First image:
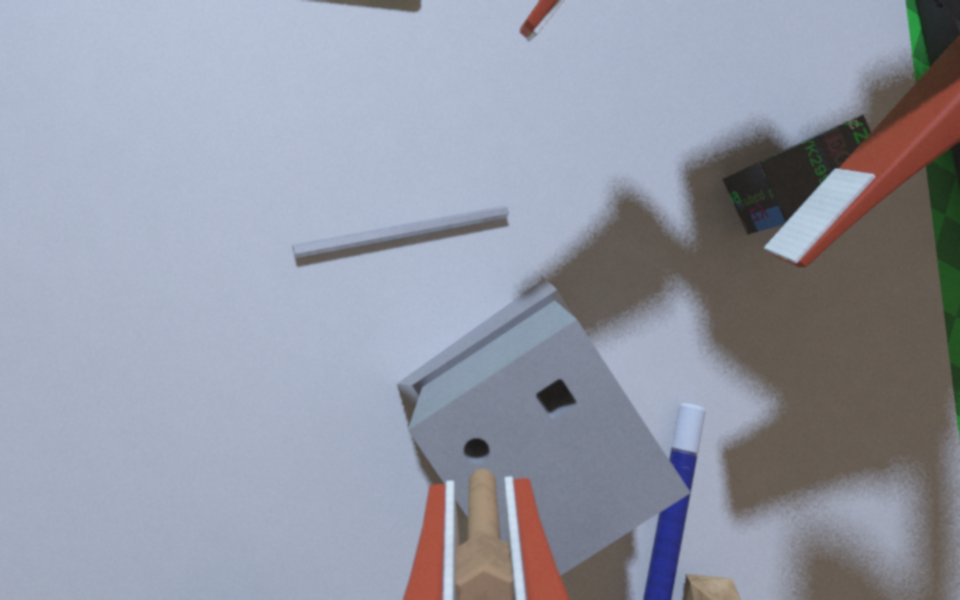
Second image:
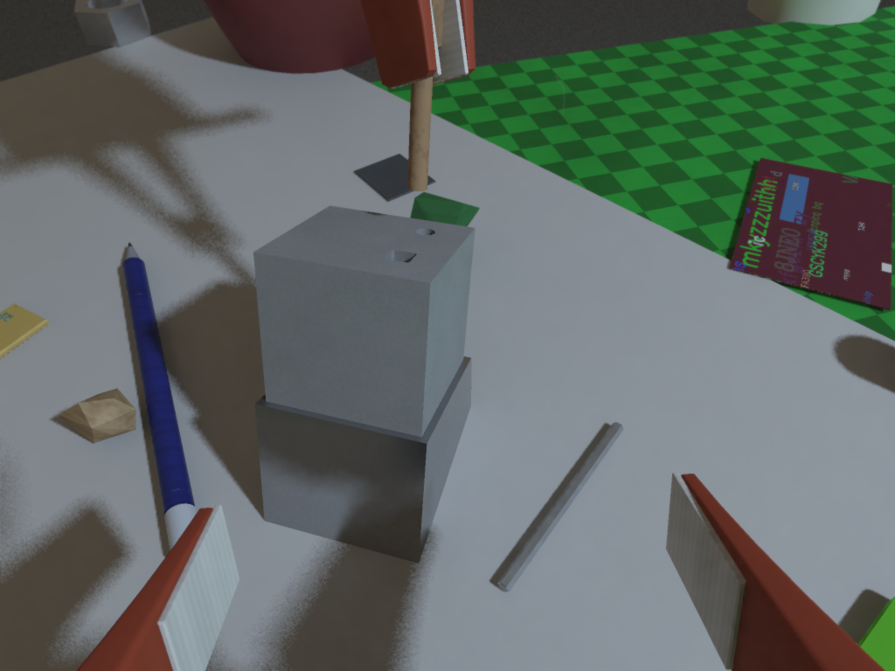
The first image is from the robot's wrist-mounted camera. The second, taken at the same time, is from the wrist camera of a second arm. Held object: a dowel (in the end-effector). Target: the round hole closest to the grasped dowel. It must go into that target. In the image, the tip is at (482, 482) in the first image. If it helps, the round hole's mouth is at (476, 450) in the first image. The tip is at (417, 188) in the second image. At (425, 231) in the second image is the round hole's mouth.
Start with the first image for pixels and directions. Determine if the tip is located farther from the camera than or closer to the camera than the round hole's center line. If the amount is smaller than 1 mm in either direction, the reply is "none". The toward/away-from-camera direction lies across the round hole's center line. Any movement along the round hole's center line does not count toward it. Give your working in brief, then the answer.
The first image: tip at (482, 482), round hole at (476, 450)
The second image: tip at (417, 188), round hole at (425, 231)
Let g be the gap along the axis, d the offset away from the first image's camera, and s the offset to the right in the first image
s ≈ 1.0 mm
In the first image it looks 5.4 mm out along the axis: 0.29 g + 0.96 d - 0.01 s = 5.4
In the second image it looks 10.2 mm out along the axis: 0.95 g + 0.25 d - 0.21 s = 10.2
Solving: g = 10.3 mm, d = 2.5 mm
=> farther
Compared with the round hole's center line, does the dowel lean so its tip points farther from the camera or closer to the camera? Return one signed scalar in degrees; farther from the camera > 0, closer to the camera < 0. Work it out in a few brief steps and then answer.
If it were straight, the dowel would be seen about 19° from end-on
It's seen about 19° from end-on
Its rear end leans 19 - 19 = 0°
=> 0
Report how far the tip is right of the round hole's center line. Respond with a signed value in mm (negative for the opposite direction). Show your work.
Tip at (482, 482), round hole at (476, 450)
Gap along the axis ≈ 10.3 mm
Pushed straight in, it lands at (481, 464)
Its miss has a component of 5.1 px right
Scale that way ≈ 5.23 px/mm
Offset = 5.1 / 5.23 = 1.0 mm
=> 1.0
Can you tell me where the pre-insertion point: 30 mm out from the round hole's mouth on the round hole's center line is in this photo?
(476, 509)
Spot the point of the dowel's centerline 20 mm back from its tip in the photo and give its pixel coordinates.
(483, 526)
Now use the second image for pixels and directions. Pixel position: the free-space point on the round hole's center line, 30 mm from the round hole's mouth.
(431, 104)
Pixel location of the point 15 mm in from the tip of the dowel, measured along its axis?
(420, 124)
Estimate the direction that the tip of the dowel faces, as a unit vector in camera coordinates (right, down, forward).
[-0.07, 0.88, 0.47]
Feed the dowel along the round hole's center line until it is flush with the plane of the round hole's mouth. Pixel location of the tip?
(415, 229)
